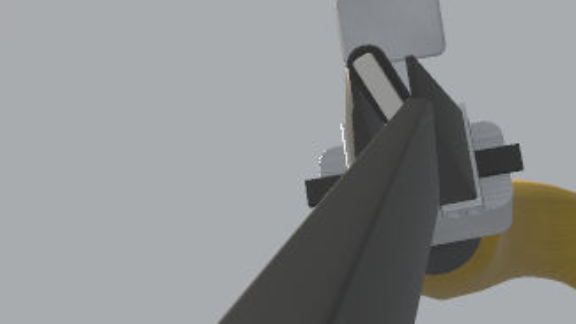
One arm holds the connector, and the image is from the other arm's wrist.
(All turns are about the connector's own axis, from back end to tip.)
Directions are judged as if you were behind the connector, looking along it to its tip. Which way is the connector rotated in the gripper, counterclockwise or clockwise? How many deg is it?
Clockwise, 22 degrees

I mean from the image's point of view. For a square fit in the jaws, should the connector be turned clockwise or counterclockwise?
Clockwise

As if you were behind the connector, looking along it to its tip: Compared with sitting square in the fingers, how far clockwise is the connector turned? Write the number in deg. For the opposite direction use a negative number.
22
